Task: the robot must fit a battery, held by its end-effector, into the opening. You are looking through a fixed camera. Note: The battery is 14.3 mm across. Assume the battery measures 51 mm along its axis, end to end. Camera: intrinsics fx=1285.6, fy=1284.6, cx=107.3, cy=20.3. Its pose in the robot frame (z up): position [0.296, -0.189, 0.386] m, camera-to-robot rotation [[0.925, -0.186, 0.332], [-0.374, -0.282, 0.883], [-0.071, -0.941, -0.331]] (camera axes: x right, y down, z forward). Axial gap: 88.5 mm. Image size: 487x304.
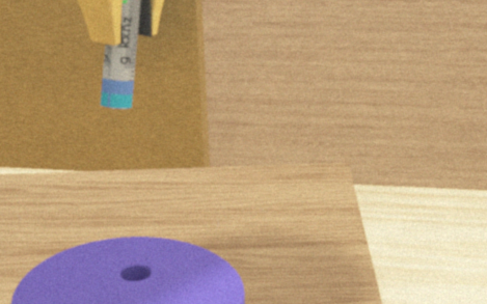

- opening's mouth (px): (135, 272)
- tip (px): (115, 106)
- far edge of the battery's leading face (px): (115, 104)
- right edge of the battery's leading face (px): (131, 107)
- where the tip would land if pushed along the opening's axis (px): (128, 276)

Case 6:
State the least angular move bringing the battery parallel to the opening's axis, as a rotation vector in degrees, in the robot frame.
[11, -14, 0]

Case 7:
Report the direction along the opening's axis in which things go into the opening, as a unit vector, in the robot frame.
[0.00, 0.00, -1.00]

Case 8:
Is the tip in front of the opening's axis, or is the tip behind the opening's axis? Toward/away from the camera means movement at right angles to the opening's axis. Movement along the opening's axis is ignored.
in front

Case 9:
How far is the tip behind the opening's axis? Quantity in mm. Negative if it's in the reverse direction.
-4

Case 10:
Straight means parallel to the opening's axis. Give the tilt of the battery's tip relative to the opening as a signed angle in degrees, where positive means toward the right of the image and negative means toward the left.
-9°

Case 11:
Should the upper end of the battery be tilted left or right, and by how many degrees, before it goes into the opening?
Left, 9 degrees

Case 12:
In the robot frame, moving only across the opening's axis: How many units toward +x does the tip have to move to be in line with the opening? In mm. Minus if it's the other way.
4

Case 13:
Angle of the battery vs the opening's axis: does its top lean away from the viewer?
yes

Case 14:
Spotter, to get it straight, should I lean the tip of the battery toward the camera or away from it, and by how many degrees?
Away from the camera, 16°
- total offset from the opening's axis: 5 mm
